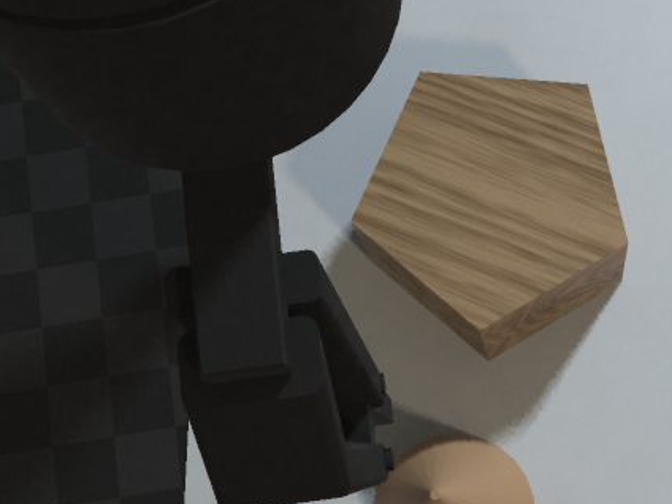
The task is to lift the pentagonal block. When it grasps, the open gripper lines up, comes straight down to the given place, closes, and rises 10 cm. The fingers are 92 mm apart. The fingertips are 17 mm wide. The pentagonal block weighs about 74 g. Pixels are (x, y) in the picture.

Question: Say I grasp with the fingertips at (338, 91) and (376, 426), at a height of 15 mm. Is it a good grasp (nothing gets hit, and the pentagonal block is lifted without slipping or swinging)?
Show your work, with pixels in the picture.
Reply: Way in: clear.
The fingers overlap it by 25 mm from their tips.
They meet a corner or a slope.
That's too steep for friction to hold.
Answer: No.
